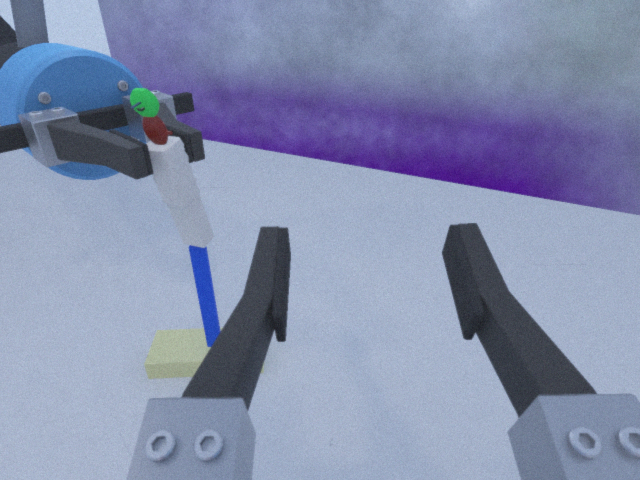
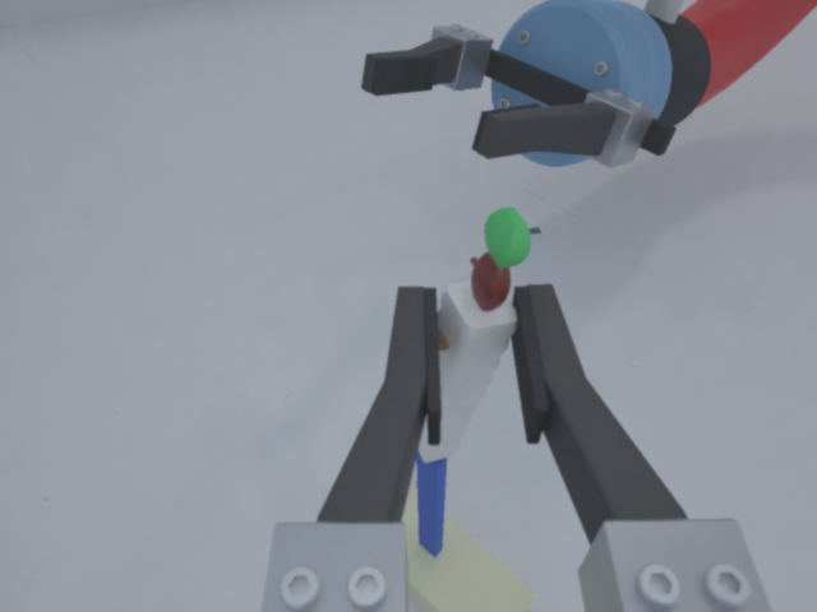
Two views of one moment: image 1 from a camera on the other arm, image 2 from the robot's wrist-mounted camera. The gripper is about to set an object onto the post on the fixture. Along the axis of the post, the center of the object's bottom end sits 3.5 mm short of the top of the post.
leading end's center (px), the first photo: (199,240)
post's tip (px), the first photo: (197,245)
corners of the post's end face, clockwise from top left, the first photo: (190,243), (206,242), (204,247), (188,247)
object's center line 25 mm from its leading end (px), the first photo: (180,193)
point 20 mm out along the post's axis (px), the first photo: (190,205)
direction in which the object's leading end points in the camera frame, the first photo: [0.11, 0.75, 0.65]
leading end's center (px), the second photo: (430,439)
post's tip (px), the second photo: (431,453)
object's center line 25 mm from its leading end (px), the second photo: (454,375)
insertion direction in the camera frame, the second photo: [0.02, 0.68, 0.74]
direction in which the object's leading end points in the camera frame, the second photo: [-0.18, 0.69, 0.70]
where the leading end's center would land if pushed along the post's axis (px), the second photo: (430,446)
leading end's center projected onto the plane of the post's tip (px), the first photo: (200,246)
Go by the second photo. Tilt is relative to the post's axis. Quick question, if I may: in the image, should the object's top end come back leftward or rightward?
It should come back 11° leftward.
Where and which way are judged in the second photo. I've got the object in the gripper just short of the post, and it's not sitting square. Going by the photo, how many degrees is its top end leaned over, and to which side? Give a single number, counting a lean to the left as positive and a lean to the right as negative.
-11°
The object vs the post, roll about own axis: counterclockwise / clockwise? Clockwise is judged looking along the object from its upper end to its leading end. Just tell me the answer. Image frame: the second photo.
clockwise
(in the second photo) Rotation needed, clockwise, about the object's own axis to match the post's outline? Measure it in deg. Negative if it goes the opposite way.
-26
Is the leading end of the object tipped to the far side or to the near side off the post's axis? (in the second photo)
near side
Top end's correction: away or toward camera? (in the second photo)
toward
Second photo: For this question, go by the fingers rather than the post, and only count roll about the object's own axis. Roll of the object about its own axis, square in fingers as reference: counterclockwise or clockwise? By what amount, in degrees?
21° counterclockwise
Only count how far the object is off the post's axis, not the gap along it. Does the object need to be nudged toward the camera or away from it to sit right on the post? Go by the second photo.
Toward it
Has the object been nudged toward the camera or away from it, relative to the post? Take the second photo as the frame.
Away from it
